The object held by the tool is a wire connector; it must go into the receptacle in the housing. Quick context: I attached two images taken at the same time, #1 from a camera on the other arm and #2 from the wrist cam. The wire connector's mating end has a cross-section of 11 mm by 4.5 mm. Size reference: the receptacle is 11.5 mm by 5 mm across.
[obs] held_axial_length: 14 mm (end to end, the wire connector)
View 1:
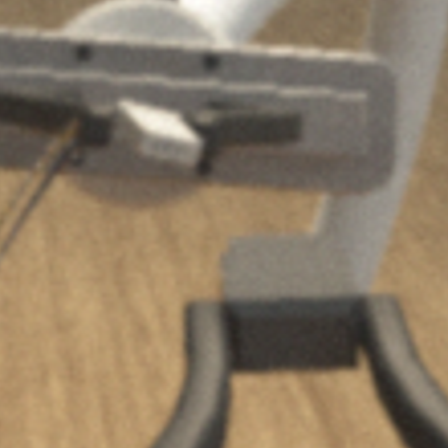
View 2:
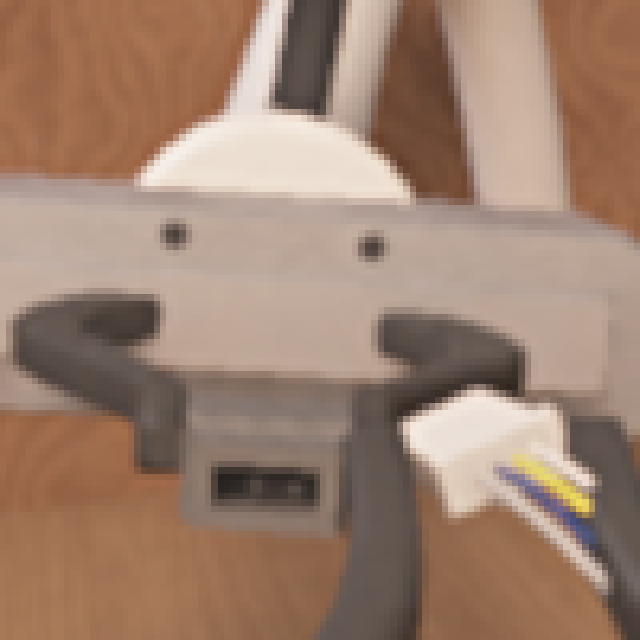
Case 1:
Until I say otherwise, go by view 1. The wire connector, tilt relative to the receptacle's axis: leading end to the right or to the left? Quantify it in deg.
right, 21°

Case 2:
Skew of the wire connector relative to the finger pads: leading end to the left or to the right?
right

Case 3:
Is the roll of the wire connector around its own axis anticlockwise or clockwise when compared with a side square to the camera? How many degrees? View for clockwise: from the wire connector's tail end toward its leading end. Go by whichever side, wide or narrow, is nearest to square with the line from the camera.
clockwise, 28°

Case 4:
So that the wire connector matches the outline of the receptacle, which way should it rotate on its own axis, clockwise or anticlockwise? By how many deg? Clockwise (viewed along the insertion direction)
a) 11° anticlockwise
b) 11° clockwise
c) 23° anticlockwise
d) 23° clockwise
d

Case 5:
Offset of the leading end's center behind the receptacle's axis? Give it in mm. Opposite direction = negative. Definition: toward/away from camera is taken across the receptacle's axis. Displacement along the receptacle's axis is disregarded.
-12.2

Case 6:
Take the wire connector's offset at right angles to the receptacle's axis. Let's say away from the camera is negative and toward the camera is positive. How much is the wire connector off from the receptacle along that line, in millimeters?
+12.2 mm

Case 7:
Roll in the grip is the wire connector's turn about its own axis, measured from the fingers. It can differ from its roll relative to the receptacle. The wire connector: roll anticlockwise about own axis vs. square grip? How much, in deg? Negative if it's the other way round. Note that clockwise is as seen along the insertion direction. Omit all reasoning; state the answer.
16
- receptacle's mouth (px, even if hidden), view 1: (278, 260)
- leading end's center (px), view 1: (171, 148)
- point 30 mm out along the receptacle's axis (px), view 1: (262, 180)
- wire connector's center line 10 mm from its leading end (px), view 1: (150, 128)
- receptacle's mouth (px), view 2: (265, 489)
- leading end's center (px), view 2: (437, 432)
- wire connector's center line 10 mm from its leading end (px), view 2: (485, 454)
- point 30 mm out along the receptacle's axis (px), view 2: (263, 560)
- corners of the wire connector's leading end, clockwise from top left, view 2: (380, 434), (479, 388), (493, 431), (395, 477)
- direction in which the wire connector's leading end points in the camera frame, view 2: [-0.33, -0.03, 0.94]
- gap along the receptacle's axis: 20.4 mm
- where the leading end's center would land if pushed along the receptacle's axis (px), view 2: (421, 397)
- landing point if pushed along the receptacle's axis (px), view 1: (173, 200)

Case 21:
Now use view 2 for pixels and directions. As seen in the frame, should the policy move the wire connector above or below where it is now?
Below

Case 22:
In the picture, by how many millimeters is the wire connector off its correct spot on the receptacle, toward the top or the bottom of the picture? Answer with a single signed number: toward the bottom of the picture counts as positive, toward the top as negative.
-9.9 mm
